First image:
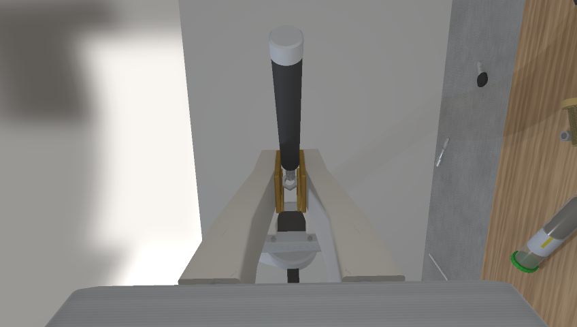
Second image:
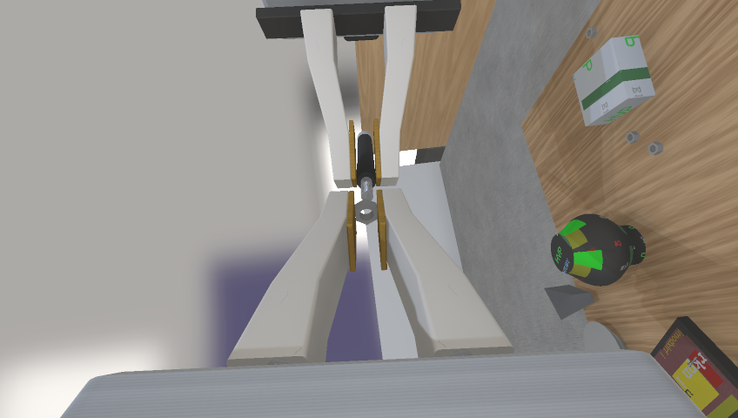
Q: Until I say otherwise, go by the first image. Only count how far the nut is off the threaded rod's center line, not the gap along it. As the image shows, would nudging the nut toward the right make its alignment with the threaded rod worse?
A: No
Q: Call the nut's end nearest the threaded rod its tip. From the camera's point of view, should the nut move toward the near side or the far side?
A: Toward the near side.
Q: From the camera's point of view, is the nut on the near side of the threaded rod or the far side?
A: The far side.
